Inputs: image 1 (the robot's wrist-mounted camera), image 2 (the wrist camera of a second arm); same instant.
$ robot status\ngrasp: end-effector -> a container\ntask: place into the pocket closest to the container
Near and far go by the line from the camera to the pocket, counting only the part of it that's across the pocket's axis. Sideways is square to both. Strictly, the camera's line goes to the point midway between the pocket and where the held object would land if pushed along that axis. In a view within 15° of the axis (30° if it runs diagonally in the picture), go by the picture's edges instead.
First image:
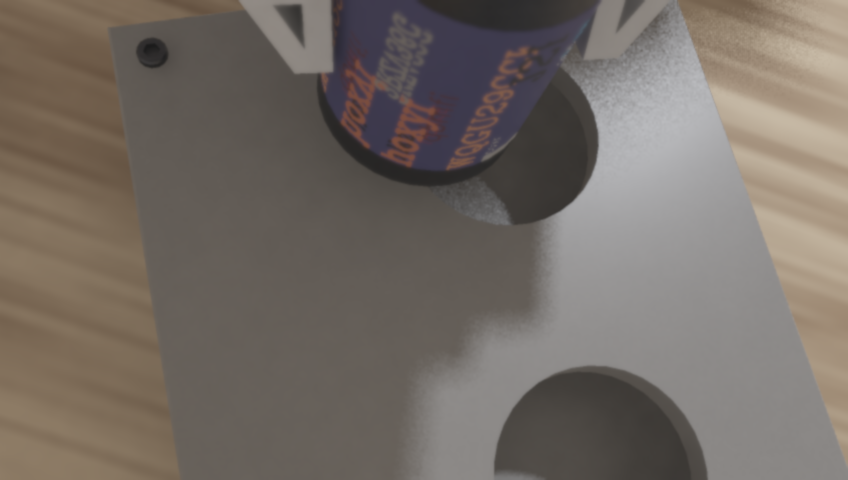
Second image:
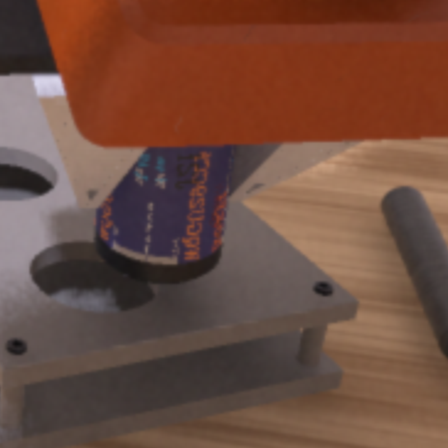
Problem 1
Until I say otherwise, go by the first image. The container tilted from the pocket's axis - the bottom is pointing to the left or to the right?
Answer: Left

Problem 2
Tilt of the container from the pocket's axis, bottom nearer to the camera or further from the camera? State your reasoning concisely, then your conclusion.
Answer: If it were straight, the container would be seen about 28° from end-on
It's seen about 32° from end-on
Its back end leans 32 - 28 = 4° further from the camera, so its bottom points nearer to the camera
Final answer: Nearer

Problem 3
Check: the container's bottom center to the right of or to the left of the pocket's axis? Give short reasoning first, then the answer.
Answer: Bottom at (417, 99), pocket at (502, 130)
Gap along the axis ≈ 6.3 mm
Pushed straight in, it lands at (411, 119)
Its miss has a component of 88.5 px to the left
Scale that way ≈ 6.97 px/mm
Offset = 88.5 / 6.97 = 12.7 mm
Final answer: Left
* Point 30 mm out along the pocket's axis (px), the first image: (563, 18)
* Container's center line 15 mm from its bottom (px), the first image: (441, 37)
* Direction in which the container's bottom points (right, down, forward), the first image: [-0.20, 0.35, 0.91]
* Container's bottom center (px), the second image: (156, 252)
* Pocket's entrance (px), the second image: (94, 275)
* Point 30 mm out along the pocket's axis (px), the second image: (108, 158)
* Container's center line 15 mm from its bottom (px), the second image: (161, 196)
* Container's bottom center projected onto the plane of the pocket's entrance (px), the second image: (152, 276)
